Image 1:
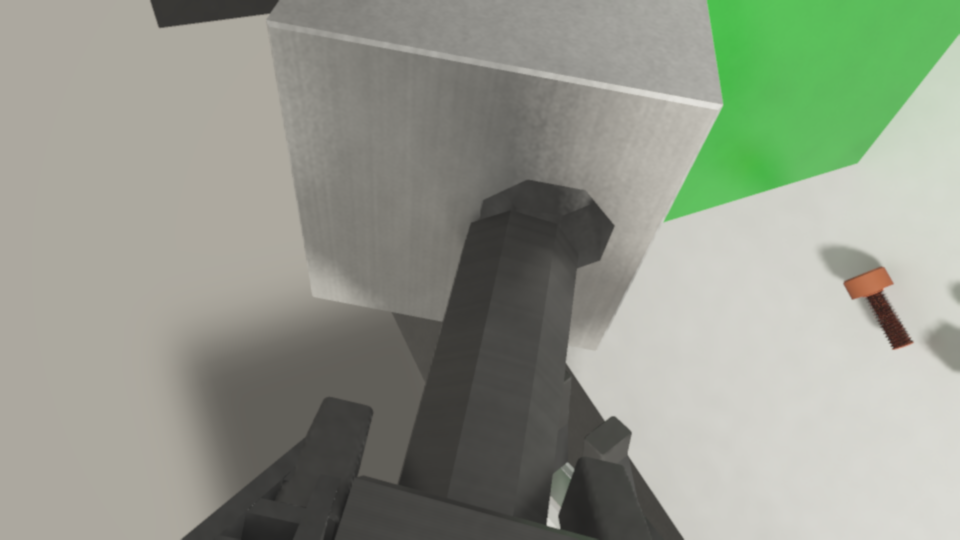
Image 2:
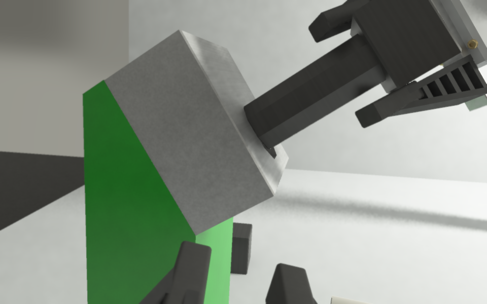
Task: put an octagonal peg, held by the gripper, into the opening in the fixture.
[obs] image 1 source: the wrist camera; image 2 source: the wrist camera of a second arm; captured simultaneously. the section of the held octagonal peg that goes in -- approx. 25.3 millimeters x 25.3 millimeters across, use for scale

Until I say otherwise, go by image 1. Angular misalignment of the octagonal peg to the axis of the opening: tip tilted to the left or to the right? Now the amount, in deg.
right, 2°

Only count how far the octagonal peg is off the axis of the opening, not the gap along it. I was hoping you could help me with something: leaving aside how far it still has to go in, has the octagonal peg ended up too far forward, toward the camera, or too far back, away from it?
back

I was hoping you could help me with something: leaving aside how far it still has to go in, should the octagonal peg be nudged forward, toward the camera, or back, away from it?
forward
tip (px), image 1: x=519, y=250
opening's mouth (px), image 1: x=542, y=231
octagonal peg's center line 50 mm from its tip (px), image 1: x=478, y=456
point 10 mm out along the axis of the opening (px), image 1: x=538, y=266
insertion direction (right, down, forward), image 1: [0.15, -0.76, 0.63]
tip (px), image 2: x=257, y=128
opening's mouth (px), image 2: x=262, y=133
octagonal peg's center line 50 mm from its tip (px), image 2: x=343, y=75
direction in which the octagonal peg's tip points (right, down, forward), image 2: [-0.83, 0.50, 0.25]
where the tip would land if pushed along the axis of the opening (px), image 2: x=256, y=128
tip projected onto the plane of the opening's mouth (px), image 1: x=519, y=248
